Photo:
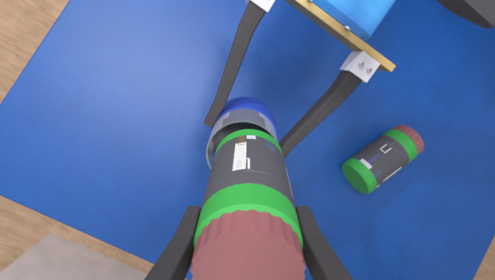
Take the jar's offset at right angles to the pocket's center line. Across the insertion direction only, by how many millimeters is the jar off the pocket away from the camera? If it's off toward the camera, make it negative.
+2 mm

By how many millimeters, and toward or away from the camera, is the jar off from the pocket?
2 mm away from the camera.

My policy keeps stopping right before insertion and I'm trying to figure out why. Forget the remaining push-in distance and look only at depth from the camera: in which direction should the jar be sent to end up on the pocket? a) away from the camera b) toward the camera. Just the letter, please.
b

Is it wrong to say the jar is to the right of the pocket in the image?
No

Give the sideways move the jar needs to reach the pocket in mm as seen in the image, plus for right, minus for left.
-4 mm

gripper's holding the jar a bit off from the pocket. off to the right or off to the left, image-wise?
to the right
